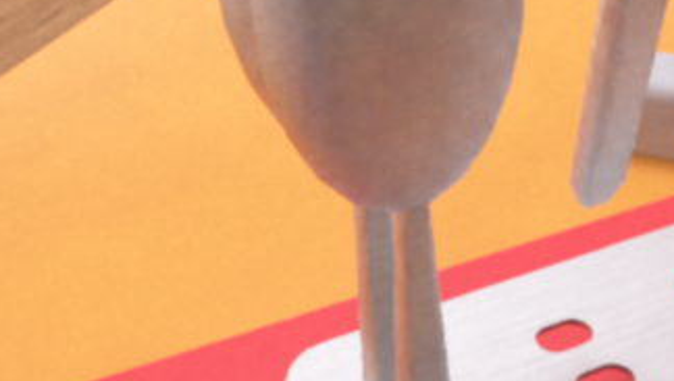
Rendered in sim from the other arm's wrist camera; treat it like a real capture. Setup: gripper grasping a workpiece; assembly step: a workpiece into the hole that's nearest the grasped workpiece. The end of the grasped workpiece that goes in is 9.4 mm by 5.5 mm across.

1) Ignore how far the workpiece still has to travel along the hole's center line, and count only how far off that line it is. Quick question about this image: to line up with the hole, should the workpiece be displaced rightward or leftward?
It should be displaced leftward.
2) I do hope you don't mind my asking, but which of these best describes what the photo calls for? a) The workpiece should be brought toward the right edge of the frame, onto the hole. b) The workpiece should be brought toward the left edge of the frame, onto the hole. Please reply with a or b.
b
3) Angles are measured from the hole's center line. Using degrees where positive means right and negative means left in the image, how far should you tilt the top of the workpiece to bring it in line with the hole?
-3.1°
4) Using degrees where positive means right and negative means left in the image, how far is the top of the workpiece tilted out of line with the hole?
3.1°
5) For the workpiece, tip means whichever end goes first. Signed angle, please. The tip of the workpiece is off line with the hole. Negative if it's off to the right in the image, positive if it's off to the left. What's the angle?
3.1°
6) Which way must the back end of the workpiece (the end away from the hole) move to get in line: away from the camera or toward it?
Away from the camera
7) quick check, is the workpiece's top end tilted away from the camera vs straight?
no
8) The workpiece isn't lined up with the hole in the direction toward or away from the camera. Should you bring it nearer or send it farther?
Nearer
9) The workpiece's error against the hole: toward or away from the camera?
Away
